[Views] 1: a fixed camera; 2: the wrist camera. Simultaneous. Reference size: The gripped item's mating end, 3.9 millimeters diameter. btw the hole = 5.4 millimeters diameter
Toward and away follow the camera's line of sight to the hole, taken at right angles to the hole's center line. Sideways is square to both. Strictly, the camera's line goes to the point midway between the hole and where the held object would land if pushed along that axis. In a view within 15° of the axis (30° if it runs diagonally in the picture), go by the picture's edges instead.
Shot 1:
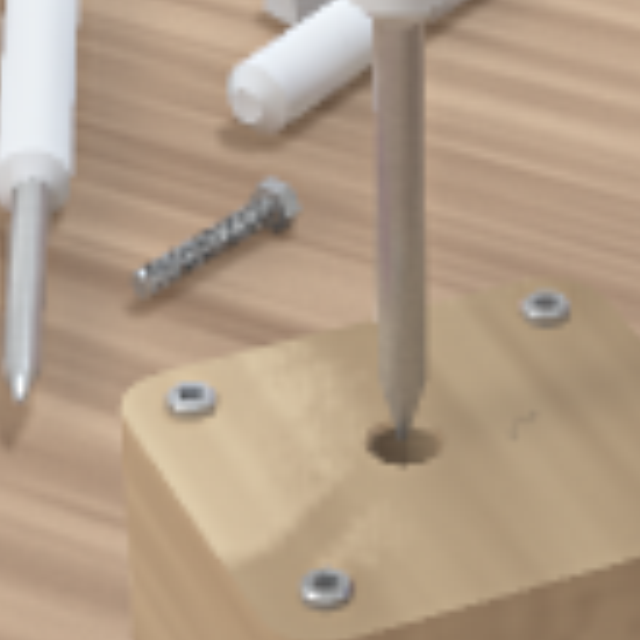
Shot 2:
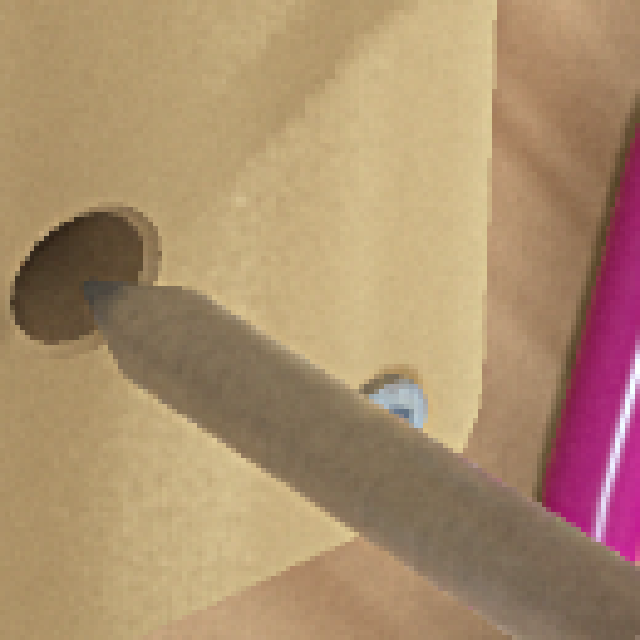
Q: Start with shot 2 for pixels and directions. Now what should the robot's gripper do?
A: It's lined up and straight, so push it straight in.
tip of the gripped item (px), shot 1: (403, 439)
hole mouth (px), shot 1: (404, 441)
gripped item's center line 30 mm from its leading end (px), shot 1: (399, 99)
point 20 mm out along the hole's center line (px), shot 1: (400, 218)
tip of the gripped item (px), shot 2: (87, 285)
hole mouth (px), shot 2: (84, 281)
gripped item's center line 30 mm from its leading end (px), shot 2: (536, 576)
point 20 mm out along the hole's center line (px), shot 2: (370, 464)
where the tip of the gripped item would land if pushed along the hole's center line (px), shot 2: (85, 284)
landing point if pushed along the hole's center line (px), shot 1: (403, 440)
